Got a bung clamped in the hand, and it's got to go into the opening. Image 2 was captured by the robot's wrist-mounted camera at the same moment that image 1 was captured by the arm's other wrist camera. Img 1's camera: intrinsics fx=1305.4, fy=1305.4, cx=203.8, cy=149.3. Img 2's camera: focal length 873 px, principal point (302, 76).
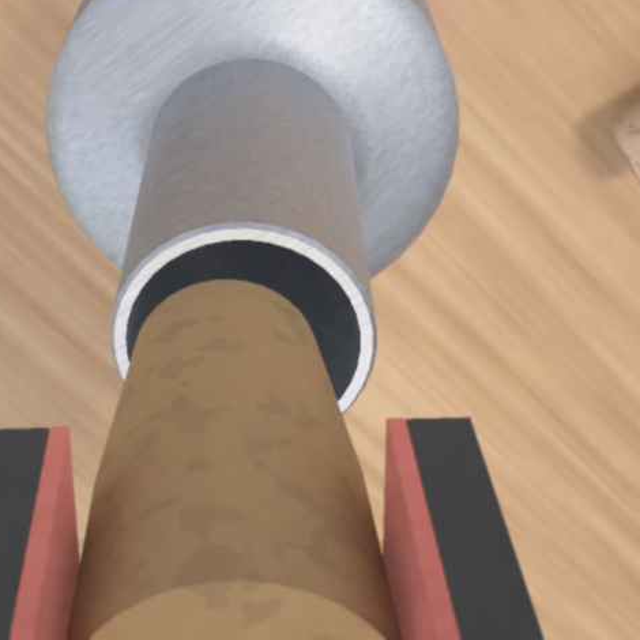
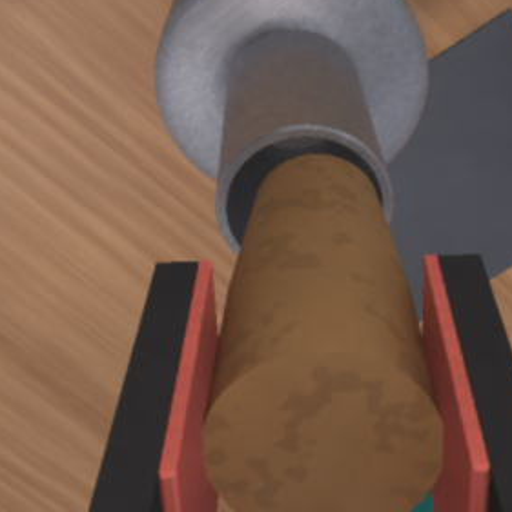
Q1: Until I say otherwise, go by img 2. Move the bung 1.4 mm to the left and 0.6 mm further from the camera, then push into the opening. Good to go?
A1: Not yet. Tilt the bung's back end 2.8° to the right, pivoting on its tip. Then make that move, and guide it straight in.
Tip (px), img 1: (225, 361)
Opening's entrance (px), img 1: (242, 344)
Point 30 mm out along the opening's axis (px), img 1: (233, 601)
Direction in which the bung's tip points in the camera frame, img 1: [0.00, -0.37, 0.93]
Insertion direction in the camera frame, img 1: [0.05, -0.40, 0.92]
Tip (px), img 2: (316, 209)
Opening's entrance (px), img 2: (304, 207)
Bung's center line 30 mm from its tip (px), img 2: (321, 378)
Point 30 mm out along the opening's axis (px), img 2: (320, 365)
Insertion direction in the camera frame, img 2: [-0.05, -0.35, 0.94]
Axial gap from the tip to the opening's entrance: 1.6 mm
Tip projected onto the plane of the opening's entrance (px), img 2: (315, 202)
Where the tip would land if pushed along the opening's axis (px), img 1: (226, 350)
